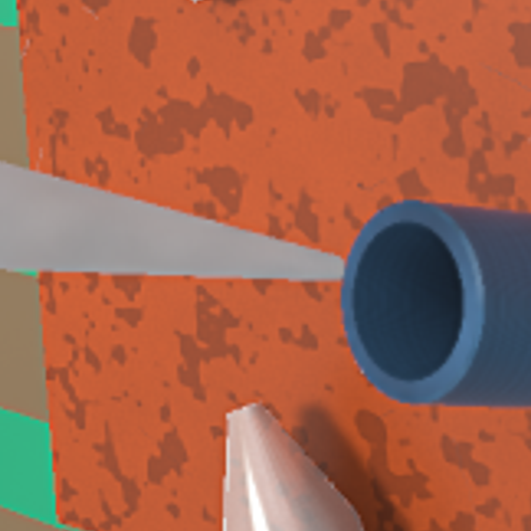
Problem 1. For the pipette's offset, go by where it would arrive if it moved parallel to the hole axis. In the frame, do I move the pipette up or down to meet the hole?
down

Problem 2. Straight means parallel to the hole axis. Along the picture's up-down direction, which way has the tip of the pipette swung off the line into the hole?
Downward

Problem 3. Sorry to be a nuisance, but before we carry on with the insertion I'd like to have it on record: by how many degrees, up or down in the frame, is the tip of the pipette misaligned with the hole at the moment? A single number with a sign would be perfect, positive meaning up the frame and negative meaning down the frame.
-3°

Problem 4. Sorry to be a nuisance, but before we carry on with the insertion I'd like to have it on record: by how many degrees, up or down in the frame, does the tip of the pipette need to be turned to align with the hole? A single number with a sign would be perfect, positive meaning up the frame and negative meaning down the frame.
+3°

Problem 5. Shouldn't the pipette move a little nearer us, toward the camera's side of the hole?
No
